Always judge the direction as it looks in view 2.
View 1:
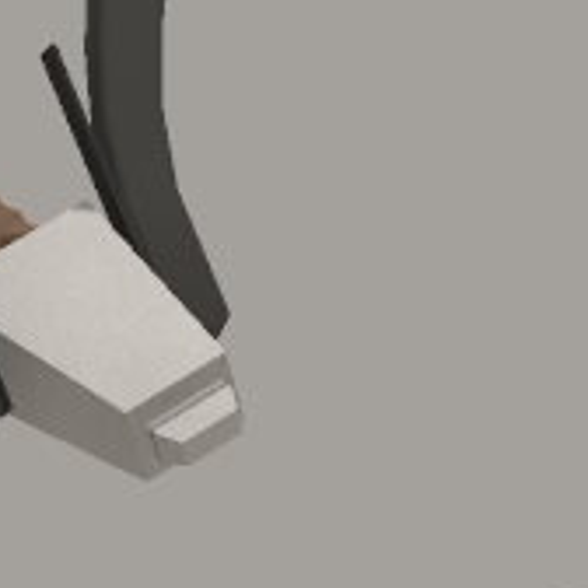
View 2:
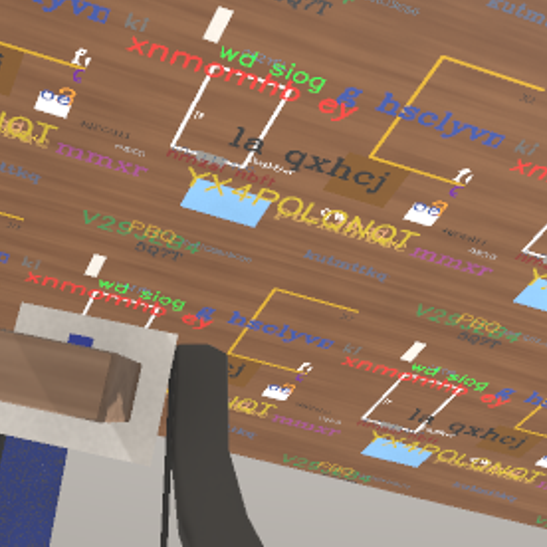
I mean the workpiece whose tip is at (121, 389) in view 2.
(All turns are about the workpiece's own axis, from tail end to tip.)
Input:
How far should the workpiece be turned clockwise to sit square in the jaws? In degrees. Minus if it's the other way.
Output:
-11
